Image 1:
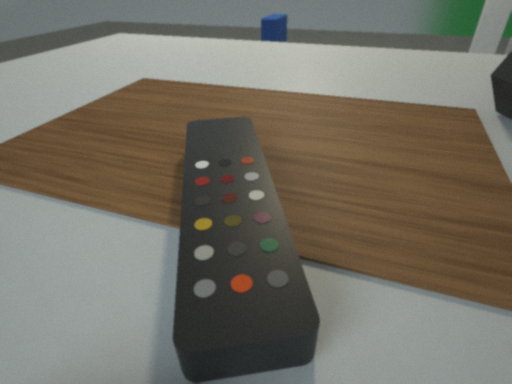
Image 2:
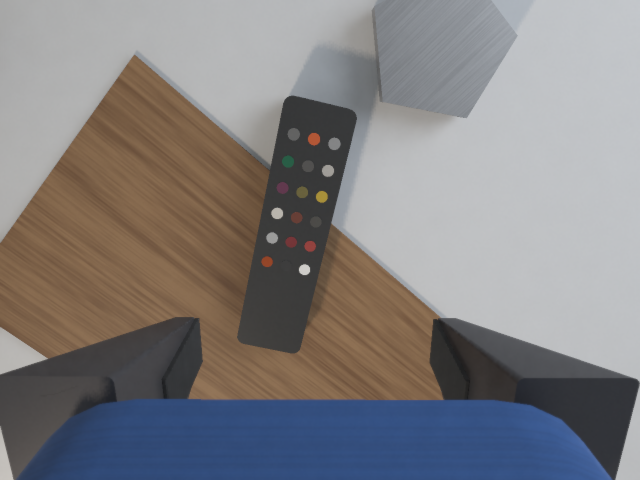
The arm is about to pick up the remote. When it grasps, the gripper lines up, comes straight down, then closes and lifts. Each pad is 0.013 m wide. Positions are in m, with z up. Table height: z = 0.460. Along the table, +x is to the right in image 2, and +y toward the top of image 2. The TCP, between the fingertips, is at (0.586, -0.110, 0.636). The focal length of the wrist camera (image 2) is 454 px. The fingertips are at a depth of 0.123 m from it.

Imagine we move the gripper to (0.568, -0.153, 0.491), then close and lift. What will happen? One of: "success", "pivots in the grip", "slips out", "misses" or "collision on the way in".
misses

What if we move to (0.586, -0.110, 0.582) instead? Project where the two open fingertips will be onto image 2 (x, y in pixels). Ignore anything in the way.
(235, 267) and (397, 268)

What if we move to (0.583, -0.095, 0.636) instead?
(182, 287) and (421, 288)
